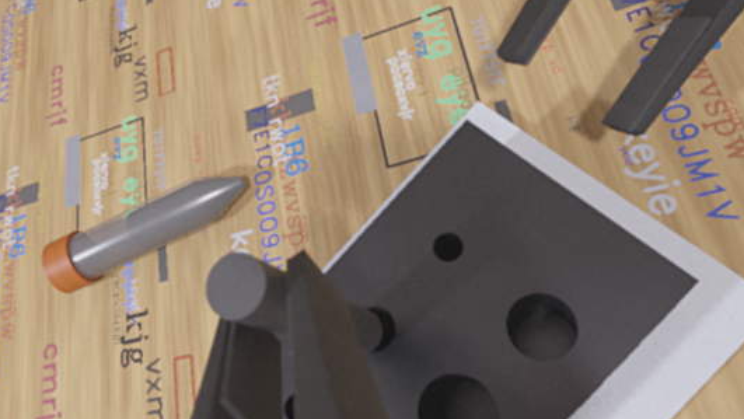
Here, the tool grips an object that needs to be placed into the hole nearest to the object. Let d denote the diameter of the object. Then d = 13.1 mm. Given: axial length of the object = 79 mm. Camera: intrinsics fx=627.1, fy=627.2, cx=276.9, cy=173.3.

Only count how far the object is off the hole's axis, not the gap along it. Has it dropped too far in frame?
Yes
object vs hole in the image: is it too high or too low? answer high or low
low
